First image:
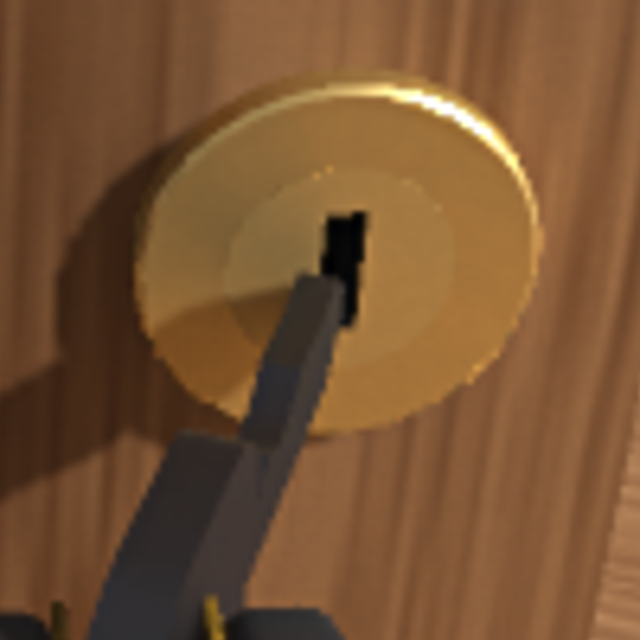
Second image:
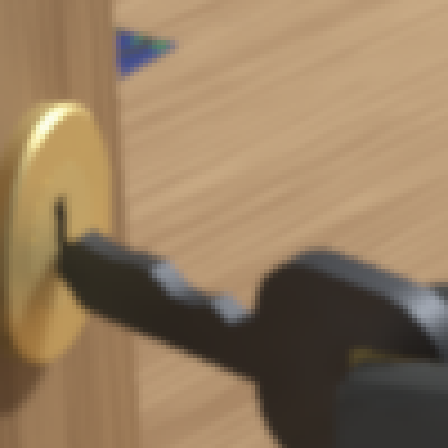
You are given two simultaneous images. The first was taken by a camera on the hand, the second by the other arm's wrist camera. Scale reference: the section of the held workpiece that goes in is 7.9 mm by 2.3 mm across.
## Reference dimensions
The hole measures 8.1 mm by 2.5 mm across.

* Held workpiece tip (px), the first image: (323, 301)
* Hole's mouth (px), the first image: (340, 271)
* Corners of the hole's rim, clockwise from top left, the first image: (325, 212), (368, 212), (355, 328), (313, 329)
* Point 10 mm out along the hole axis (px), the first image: (369, 366)
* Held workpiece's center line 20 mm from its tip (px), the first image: (242, 497)
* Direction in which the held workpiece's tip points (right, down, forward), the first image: [0.34, -0.36, 0.87]
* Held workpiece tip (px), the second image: (64, 258)
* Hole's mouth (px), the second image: (61, 236)
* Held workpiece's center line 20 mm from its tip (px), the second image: (224, 325)
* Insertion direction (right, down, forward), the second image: [-0.92, -0.18, 0.35]
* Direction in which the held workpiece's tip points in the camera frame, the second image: [-0.72, -0.37, 0.59]
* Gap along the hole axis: 1 mm
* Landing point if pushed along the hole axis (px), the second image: (59, 257)
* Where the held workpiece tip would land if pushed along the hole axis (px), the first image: (321, 296)
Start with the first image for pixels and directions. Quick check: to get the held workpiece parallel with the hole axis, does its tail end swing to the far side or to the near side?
Far side
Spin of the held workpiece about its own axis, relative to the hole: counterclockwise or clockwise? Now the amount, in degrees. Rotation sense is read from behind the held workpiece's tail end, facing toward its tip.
0°
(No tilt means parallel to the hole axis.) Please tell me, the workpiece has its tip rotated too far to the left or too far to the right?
Too far to the right.
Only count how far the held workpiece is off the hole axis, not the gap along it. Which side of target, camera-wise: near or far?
Far.
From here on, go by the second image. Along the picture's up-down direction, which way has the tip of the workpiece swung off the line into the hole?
Upward
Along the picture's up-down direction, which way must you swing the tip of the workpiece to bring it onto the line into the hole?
Downward
